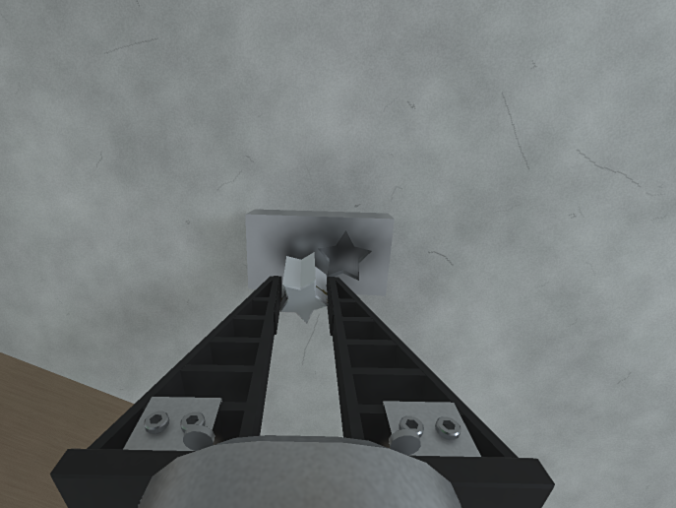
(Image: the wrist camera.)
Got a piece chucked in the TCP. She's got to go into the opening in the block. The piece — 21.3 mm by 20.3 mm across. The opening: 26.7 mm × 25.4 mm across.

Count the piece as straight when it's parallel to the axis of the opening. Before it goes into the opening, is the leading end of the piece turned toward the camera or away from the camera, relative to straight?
toward

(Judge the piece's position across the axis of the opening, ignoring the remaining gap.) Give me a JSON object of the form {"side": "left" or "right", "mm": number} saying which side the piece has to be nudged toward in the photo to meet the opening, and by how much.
{"side": "right", "mm": 19.1}

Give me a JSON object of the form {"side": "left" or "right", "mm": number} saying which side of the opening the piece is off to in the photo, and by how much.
{"side": "left", "mm": 19.1}

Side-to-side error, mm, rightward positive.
-19.1 mm

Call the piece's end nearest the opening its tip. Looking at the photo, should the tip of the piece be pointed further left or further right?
It should be pointed further right.

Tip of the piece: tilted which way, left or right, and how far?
5° to the left

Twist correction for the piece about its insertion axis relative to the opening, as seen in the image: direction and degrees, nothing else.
counterclockwise 26°

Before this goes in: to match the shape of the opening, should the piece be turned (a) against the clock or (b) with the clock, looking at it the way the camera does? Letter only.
a

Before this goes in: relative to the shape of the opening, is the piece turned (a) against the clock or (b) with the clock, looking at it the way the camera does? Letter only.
b

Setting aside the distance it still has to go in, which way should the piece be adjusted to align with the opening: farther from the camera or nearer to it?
Nearer
